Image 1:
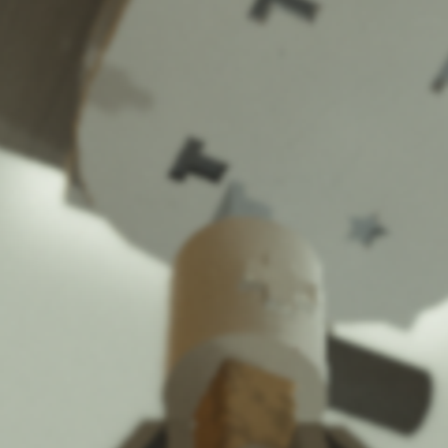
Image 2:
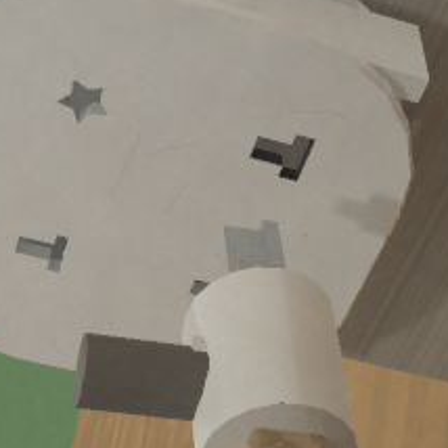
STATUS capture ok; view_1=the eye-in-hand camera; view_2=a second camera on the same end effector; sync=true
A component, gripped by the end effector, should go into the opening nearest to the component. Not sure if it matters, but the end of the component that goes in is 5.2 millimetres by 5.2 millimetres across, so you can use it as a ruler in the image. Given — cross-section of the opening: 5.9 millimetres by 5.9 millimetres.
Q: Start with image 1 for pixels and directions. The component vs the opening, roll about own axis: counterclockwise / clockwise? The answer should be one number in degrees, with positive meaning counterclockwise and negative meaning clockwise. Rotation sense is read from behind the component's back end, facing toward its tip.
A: 3
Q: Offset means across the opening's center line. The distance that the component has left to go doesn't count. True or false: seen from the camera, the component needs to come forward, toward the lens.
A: False
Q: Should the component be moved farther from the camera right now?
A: Yes
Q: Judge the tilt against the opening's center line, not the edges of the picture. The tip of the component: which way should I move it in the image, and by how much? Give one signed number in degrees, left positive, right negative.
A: 6°
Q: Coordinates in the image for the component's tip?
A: (244, 206)
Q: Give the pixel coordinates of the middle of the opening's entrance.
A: (200, 165)
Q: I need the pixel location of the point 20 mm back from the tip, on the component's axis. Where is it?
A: (244, 331)
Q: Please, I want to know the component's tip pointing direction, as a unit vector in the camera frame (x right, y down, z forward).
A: [0.08, -0.46, 0.89]
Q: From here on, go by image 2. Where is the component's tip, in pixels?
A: (245, 237)
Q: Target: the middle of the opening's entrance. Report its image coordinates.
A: (280, 153)
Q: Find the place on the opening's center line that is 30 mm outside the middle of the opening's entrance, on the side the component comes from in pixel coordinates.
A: (286, 361)
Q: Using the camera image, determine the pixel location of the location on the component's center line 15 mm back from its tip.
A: (260, 342)
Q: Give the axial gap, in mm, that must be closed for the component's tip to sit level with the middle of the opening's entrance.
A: 11 mm
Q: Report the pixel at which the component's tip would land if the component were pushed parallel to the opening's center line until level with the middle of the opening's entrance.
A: (245, 168)
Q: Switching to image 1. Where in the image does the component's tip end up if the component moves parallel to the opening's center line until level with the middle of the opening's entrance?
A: (235, 153)
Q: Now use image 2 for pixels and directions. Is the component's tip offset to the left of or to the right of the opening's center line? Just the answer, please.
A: left
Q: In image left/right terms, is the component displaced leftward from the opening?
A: Yes
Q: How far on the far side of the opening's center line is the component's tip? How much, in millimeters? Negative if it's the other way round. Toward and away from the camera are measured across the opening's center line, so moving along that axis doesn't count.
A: 2
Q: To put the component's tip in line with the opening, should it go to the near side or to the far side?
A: near side
